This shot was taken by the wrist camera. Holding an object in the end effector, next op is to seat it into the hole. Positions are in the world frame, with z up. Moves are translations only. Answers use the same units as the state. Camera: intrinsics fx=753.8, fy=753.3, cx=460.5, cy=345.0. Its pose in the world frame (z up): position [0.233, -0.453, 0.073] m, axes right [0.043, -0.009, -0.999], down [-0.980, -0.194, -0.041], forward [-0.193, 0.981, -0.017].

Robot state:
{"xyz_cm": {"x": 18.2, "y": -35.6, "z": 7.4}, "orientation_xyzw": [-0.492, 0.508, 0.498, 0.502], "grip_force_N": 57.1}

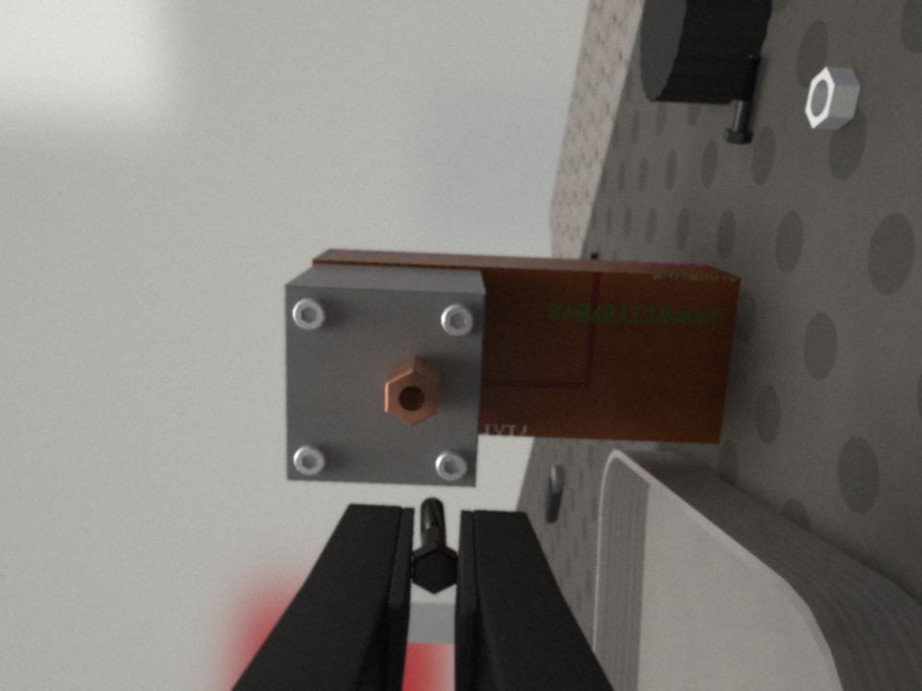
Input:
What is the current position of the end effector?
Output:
{"x": 18.2, "y": -35.6, "z": 7.4}
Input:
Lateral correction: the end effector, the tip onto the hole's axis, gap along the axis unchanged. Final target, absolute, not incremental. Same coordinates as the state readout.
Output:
{"x": 19.2, "y": -35.6, "z": 7.9}
